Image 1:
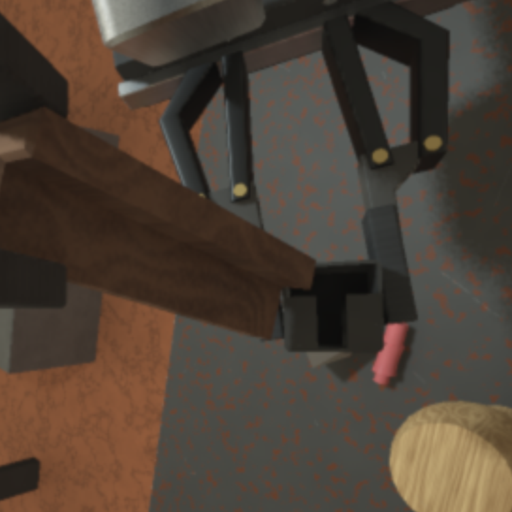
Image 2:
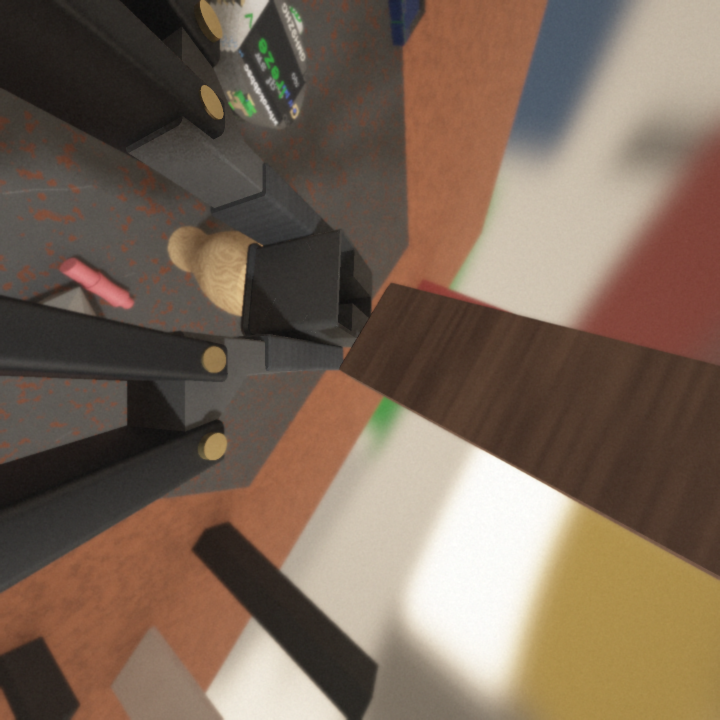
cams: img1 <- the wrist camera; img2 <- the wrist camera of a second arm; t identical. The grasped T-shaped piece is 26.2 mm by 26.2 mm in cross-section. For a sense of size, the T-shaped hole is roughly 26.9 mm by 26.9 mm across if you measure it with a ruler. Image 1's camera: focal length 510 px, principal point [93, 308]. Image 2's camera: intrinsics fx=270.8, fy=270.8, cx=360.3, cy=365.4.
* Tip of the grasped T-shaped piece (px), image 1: [270, 298]
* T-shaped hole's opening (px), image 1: [331, 307]
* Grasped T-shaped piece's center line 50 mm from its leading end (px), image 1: [170, 258]
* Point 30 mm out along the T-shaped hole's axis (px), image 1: [335, 303]
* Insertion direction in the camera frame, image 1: [0.39, 0.03, 0.92]
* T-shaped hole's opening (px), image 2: [357, 294]
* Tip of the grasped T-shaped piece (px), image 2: [380, 345]
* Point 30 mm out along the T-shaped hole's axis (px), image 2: [454, 282]
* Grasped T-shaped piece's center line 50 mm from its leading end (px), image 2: [584, 430]
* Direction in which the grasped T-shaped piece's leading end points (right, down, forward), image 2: [-0.75, -0.37, 0.55]
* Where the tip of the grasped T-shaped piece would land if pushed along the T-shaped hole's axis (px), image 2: [352, 346]
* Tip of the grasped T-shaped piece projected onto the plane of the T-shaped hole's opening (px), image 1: [272, 300]

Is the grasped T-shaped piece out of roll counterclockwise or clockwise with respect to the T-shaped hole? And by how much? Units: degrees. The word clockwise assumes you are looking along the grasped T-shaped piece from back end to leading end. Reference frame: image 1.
Clockwise, 12°

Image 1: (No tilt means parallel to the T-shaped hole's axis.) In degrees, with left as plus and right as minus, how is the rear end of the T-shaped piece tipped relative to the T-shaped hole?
+25°

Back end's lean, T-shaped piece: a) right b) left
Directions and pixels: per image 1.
b

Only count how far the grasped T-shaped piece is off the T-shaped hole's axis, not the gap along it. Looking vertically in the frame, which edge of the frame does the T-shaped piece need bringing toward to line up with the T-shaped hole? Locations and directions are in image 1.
The bottom edge

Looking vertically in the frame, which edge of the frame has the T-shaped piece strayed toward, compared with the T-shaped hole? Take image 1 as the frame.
The top edge

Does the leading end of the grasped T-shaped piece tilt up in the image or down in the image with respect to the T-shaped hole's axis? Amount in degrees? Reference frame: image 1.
Down, 10°
